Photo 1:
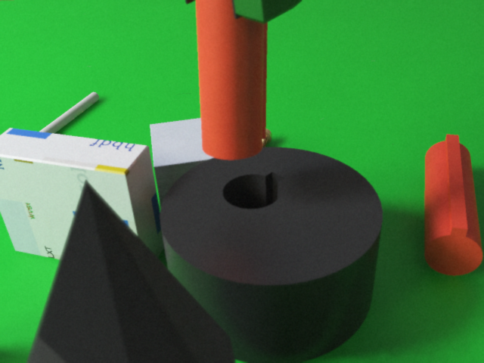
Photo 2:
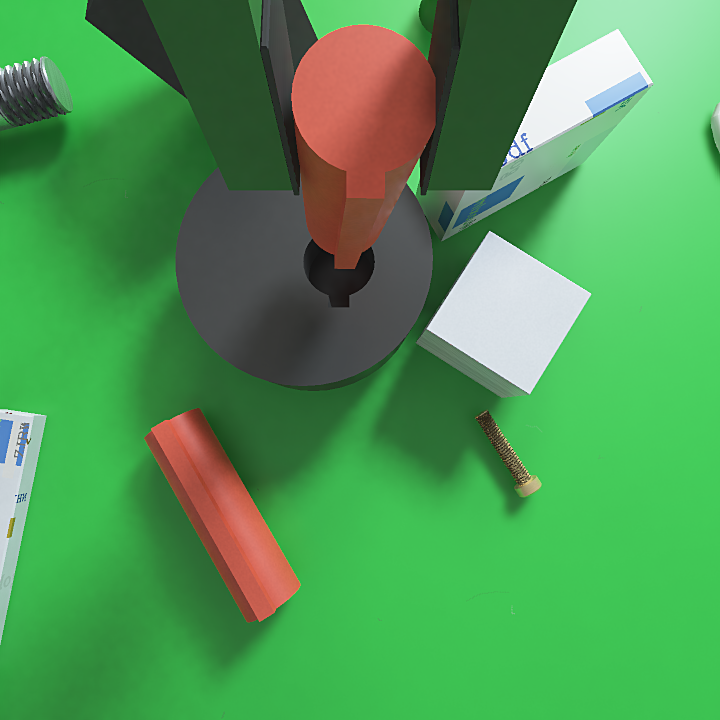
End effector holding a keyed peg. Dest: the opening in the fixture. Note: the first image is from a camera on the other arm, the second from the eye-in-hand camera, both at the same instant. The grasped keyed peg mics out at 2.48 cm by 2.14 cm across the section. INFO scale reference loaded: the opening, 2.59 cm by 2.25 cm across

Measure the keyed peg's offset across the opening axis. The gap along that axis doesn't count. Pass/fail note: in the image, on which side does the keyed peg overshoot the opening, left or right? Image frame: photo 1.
Left

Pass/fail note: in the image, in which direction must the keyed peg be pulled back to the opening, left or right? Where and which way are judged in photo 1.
Right

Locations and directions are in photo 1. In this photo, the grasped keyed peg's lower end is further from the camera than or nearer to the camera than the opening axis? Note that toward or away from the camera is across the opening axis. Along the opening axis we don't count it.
nearer

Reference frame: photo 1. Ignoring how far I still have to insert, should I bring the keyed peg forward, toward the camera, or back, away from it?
I should bring it back.

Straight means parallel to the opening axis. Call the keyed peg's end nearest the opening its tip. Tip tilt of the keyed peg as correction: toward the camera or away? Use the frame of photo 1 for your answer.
As correction, the tip should be tilted 8° away from the camera.

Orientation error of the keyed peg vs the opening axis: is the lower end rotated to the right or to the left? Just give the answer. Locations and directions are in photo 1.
left
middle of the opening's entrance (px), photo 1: (251, 190)
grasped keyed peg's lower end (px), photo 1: (232, 147)
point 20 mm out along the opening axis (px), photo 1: (250, 146)
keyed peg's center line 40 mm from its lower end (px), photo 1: (230, 32)
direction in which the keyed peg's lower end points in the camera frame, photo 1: [0.01, 0.89, 0.46]
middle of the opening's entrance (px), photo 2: (339, 261)
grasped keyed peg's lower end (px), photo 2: (344, 217)
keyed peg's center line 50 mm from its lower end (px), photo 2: (356, 153)
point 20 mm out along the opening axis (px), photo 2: (336, 241)
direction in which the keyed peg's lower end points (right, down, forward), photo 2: [-0.07, -0.02, 1.00]
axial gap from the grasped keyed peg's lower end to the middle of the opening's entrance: 22 mm
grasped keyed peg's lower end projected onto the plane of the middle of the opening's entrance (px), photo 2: (346, 241)
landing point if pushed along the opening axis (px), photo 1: (235, 195)
